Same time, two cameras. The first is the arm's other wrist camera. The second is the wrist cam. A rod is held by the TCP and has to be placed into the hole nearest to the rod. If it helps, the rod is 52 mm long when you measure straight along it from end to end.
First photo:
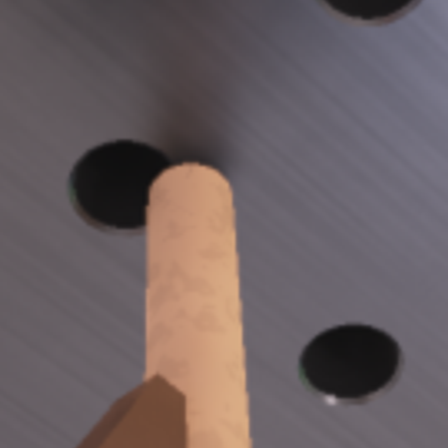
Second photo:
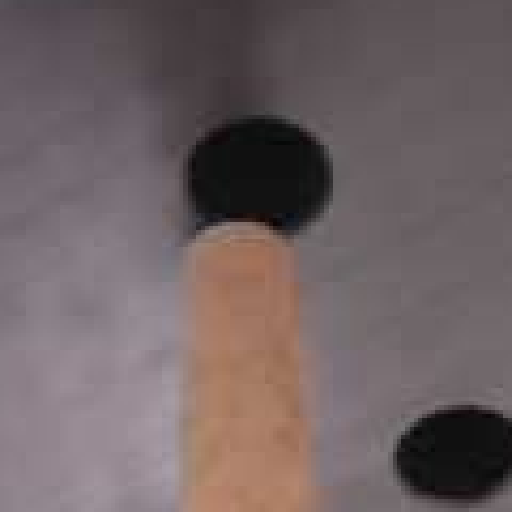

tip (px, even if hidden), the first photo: (190, 196)
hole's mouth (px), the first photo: (125, 189)
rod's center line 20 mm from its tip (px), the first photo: (193, 321)
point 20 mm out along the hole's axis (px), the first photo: (117, 309)
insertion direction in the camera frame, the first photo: [-0.02, -0.50, 0.86]
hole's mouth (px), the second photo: (257, 182)
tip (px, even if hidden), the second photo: (237, 261)
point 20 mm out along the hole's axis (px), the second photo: (271, 340)
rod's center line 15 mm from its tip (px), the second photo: (241, 383)
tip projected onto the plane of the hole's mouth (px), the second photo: (236, 250)
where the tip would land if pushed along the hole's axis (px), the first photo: (190, 188)
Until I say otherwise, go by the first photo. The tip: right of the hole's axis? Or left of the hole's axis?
right
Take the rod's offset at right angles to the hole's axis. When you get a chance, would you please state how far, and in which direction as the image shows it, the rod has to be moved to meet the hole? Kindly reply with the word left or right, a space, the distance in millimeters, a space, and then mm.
left 6.7 mm
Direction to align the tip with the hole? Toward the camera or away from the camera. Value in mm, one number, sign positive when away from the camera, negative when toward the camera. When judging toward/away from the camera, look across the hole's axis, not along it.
0.4
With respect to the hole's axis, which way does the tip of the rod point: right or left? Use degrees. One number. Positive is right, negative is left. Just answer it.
-1
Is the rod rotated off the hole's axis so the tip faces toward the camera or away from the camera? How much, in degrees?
1° toward
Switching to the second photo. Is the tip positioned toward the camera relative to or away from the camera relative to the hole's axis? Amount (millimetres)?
6.4 mm away
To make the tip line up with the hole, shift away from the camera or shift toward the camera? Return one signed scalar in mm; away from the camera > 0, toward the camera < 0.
-6.4
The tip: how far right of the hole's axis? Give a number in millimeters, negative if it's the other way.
-2.0
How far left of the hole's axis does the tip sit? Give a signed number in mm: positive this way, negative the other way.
2.0
